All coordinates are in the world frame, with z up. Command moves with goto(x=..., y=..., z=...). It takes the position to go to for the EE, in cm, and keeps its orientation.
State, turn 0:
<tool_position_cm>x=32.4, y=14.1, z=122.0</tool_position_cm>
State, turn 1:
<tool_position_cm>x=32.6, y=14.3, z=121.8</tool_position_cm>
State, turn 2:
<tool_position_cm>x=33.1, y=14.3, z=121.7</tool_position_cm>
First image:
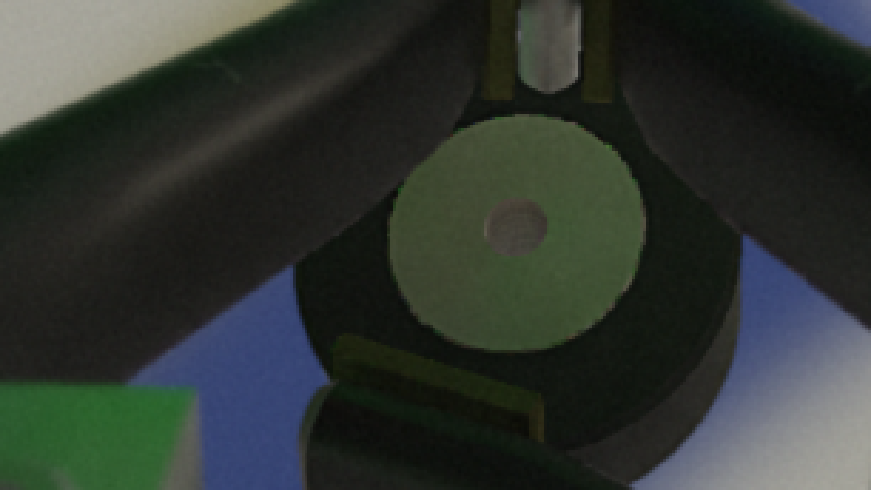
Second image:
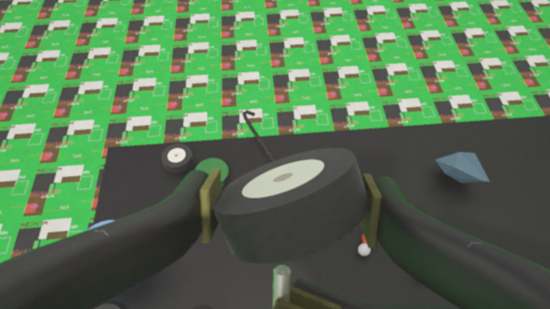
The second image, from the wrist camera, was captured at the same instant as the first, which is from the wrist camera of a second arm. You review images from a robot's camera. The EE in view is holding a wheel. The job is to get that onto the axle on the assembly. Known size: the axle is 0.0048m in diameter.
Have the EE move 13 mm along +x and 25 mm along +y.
goto(x=34.4, y=16.8, z=121.7)

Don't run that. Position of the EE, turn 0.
x=32.4, y=14.1, z=122.0

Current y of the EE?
14.3
